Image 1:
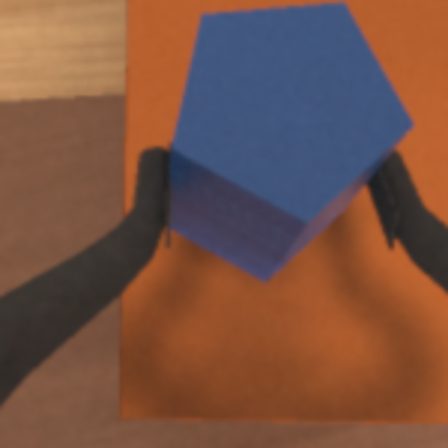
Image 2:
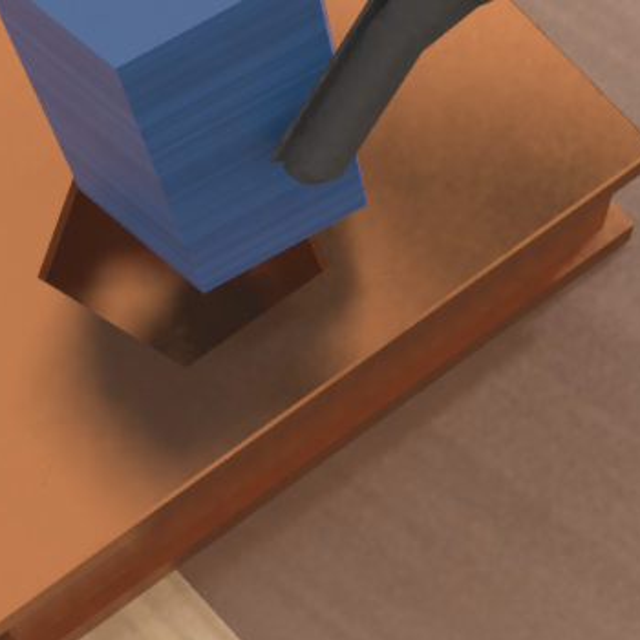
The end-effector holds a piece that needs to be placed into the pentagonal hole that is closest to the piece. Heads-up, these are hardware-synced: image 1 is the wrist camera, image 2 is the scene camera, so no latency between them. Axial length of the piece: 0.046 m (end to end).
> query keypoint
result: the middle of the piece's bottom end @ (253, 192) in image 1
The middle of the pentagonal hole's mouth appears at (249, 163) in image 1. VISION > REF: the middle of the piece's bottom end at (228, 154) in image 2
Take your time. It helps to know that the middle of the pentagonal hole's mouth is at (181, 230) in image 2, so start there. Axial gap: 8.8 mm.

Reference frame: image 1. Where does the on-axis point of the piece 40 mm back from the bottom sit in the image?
(282, 115)

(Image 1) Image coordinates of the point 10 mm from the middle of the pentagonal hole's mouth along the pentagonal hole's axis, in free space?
(250, 153)

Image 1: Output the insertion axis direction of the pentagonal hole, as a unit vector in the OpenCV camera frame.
[0.07, 0.18, 0.98]

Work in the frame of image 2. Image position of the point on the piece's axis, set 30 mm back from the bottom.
(179, 4)

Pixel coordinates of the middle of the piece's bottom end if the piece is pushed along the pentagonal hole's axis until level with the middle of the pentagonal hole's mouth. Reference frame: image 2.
(229, 193)

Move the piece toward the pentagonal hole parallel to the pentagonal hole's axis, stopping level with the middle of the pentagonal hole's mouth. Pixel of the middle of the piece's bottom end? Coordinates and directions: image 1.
(252, 198)

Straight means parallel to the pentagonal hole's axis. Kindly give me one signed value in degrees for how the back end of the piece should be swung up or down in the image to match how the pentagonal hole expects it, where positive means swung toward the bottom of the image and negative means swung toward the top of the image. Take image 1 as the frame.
+7°

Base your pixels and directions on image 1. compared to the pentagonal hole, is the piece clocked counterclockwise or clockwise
clockwise

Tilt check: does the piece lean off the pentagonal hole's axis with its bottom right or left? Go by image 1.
left

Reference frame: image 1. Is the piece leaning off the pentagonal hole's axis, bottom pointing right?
no

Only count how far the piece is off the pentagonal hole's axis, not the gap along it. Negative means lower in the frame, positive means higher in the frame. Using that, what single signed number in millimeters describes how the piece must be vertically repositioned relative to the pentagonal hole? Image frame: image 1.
+7.4 mm
